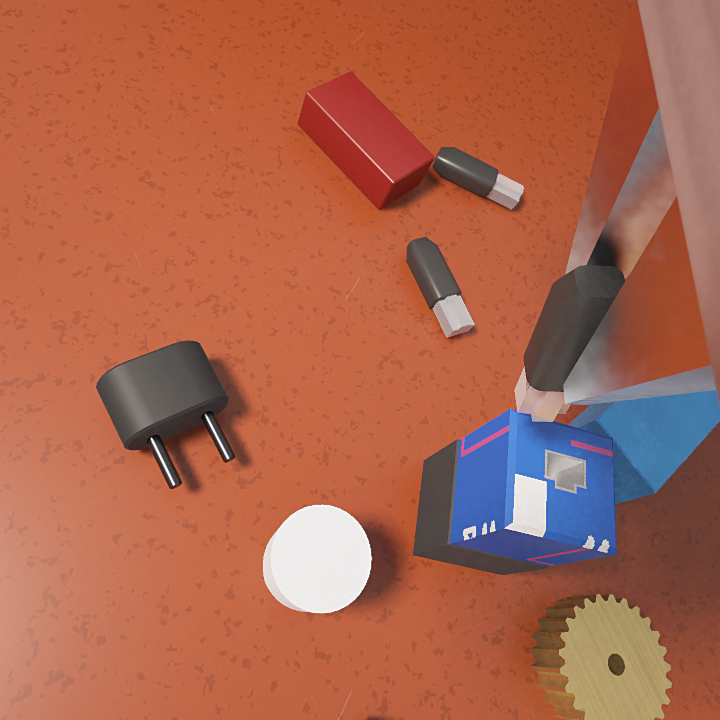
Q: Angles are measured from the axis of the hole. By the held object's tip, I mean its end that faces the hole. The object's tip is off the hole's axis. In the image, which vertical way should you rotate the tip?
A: Up

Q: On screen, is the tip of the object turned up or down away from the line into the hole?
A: down

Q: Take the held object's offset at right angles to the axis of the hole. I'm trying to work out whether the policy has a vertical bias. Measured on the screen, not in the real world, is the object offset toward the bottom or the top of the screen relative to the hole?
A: Top

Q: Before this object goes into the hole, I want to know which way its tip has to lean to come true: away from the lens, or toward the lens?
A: Toward the lens

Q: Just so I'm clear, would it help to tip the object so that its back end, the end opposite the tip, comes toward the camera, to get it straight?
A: No

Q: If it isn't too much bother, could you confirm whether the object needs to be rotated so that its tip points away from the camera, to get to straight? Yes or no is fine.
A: No

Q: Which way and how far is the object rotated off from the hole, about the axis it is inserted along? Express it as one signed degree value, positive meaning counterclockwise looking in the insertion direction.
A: +7°

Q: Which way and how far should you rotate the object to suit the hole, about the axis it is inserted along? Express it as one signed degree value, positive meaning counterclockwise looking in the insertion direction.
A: -7°

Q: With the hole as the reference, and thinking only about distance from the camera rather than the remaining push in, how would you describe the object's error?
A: Closer to the camera than the target

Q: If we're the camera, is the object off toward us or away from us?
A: toward us
